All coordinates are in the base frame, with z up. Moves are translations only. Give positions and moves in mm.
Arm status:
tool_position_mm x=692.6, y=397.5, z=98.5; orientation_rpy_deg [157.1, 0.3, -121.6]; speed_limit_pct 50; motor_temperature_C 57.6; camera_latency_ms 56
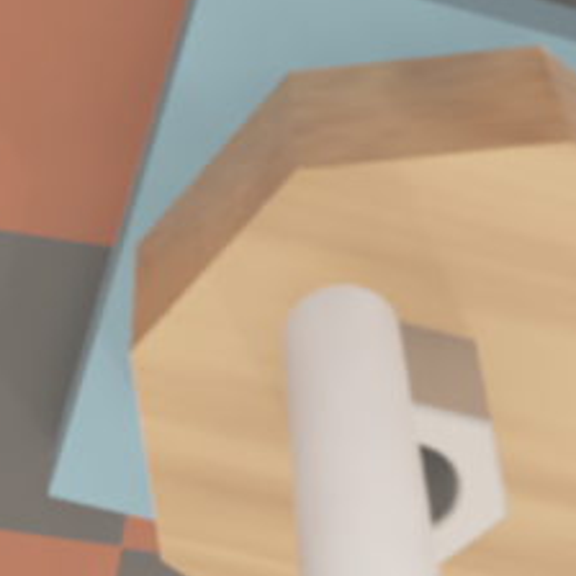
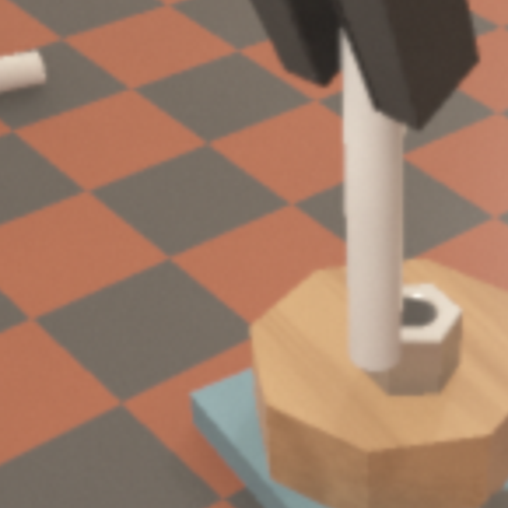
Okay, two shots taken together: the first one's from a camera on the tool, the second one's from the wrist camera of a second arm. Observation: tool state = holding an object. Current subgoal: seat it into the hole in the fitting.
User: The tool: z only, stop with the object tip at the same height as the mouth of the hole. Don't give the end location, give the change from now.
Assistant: x=0.0, y=0.0, z=-4.2
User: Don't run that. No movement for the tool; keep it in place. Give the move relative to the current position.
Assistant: x=0.0, y=0.0, z=0.0
